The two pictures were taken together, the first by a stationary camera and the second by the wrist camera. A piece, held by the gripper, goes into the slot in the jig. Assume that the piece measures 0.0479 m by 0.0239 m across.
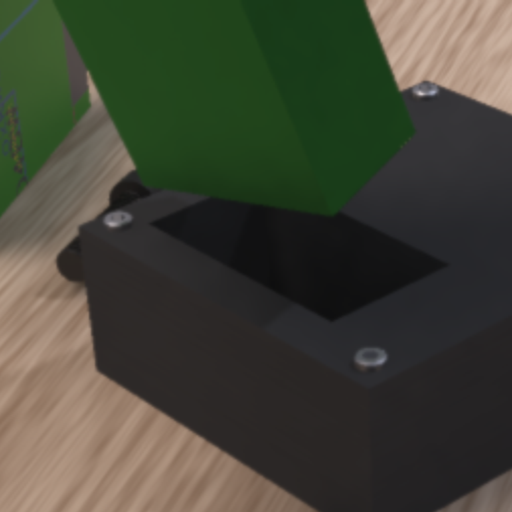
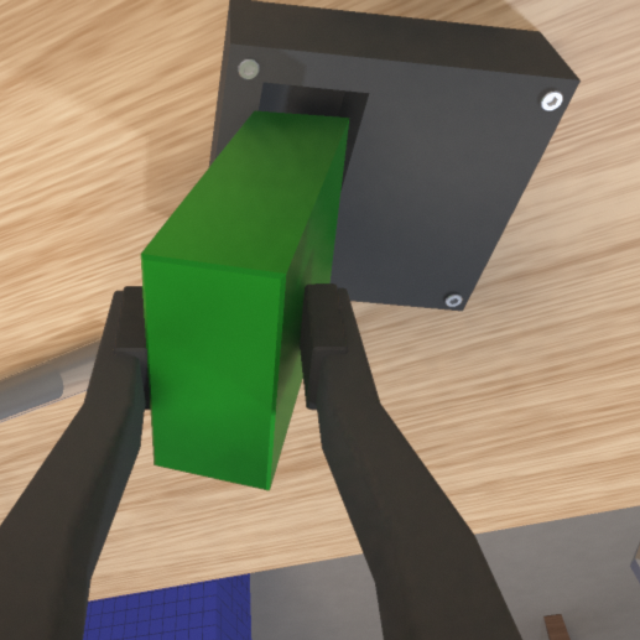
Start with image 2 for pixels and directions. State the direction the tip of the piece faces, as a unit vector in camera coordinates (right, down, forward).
[0.30, -0.55, 0.78]
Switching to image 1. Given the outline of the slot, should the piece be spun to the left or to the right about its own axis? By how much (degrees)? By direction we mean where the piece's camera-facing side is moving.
Left, 8°
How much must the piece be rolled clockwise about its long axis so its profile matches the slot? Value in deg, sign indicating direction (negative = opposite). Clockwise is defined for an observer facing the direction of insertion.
8
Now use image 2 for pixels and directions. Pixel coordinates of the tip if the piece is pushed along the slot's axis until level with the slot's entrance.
[290, 170]
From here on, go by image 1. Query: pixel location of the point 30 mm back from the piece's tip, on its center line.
[213, 18]
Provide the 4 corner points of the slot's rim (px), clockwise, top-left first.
[147, 223], [262, 174], [450, 264], [331, 322]
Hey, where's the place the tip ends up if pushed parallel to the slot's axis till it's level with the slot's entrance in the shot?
[282, 245]
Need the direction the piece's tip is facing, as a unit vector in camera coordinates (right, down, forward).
[0.37, 0.72, 0.59]
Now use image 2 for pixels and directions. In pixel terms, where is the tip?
[294, 202]
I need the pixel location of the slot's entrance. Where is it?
[296, 174]
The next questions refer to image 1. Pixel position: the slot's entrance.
[294, 243]
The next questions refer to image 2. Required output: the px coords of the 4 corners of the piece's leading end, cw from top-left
[257, 112], [346, 119], [327, 283], [250, 272]
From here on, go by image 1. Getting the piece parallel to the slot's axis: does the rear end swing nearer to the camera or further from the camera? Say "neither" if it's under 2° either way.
Further
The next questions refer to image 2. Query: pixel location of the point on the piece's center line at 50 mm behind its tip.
[251, 295]
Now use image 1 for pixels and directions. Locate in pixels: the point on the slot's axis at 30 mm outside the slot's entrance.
[286, 90]
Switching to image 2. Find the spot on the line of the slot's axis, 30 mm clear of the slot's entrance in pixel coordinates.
[305, 237]
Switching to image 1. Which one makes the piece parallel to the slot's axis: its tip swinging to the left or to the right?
Left
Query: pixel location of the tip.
[277, 163]
